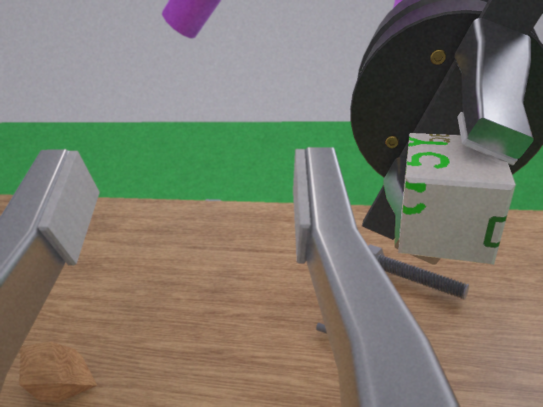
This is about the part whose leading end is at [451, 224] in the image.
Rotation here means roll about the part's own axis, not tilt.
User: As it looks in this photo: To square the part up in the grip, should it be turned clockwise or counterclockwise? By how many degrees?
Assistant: 22° clockwise
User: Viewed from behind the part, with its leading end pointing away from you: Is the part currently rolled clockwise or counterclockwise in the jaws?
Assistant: Clockwise
